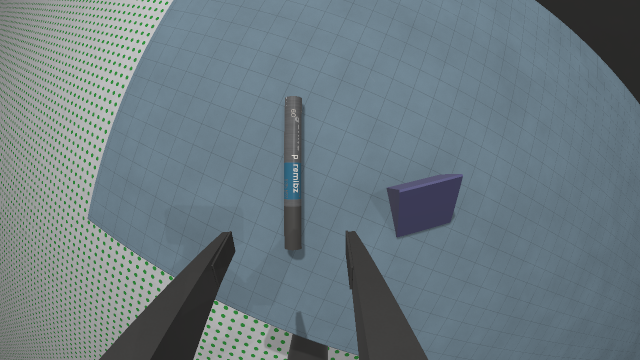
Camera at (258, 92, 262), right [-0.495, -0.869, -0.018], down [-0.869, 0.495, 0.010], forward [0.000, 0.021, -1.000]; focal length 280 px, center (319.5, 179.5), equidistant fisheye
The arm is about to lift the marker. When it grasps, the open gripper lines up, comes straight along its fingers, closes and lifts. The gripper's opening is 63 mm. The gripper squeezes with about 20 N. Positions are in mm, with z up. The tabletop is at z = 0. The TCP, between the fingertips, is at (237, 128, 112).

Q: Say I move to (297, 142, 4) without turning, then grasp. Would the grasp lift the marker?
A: No.

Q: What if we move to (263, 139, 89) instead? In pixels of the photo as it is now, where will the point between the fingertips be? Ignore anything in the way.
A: (257, 206)

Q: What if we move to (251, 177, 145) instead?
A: (180, 277)

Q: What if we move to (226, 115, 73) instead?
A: (320, 234)

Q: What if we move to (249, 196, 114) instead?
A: (184, 274)
